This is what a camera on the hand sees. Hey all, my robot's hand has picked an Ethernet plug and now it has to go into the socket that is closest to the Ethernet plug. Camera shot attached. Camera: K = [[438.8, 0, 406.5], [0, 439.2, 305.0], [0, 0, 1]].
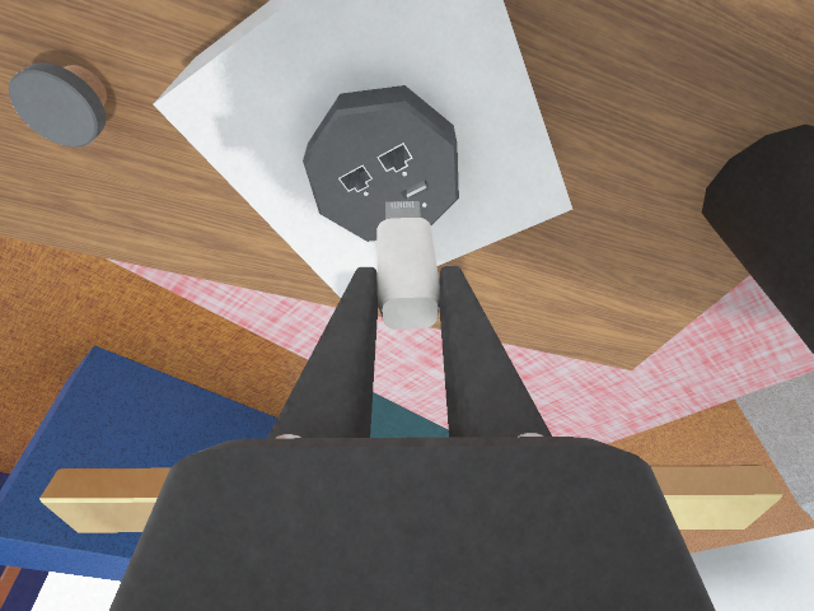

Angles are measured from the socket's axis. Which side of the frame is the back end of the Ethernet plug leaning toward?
Right

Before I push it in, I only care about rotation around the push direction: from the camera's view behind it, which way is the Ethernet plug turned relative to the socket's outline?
Clockwise

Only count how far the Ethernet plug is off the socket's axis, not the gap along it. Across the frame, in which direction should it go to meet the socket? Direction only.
left

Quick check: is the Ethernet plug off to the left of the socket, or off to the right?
It's off to the right.

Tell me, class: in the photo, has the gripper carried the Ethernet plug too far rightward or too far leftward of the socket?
It has carried it too far rightward.

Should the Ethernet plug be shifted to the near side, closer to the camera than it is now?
No

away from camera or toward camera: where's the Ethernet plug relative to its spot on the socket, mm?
toward camera, 3 mm
